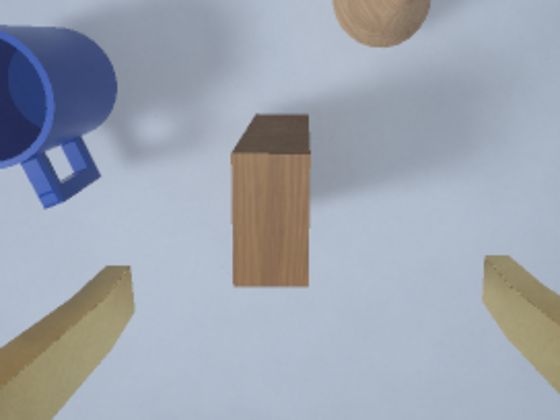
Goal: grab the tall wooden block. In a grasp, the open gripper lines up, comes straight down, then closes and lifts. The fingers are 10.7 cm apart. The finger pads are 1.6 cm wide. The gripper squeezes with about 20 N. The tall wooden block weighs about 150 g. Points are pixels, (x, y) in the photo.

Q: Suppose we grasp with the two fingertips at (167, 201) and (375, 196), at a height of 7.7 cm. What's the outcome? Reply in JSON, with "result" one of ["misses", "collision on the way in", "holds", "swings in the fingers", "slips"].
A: {"result": "holds"}
